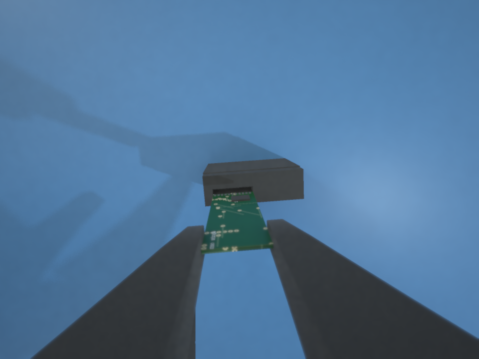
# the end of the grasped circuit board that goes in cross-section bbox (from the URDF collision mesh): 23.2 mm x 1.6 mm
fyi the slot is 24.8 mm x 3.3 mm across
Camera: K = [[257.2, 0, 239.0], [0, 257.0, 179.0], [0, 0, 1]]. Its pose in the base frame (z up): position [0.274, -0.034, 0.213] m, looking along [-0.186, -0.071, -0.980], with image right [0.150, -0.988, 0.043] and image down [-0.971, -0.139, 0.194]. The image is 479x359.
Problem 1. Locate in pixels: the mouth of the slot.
(232, 190)

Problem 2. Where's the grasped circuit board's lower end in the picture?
(233, 194)

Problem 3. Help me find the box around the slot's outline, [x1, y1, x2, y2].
[212, 186, 252, 194]

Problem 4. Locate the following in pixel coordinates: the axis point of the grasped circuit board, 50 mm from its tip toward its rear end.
(235, 226)

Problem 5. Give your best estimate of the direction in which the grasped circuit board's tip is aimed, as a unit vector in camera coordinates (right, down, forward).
[-0.04, -0.20, 0.98]

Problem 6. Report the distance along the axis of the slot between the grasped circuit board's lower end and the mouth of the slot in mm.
Hard to tell from nearly end-on: probably 3 to 21 mm. A side view would help.

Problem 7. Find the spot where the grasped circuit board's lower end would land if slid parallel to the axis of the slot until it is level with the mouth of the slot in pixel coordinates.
(232, 189)

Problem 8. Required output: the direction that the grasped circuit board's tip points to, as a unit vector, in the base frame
[0.00, 0.00, -1.00]

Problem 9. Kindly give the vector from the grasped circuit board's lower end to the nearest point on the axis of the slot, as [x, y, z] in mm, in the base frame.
[-0.6, 0.1, 0.0]

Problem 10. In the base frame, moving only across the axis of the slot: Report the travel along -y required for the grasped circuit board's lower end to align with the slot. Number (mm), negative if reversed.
-0.1

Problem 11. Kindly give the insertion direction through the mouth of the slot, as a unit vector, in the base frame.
[0.00, 0.00, -1.00]

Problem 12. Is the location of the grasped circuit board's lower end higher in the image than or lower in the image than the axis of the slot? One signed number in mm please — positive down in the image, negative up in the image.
-0.6

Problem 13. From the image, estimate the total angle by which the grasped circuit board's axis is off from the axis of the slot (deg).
0°
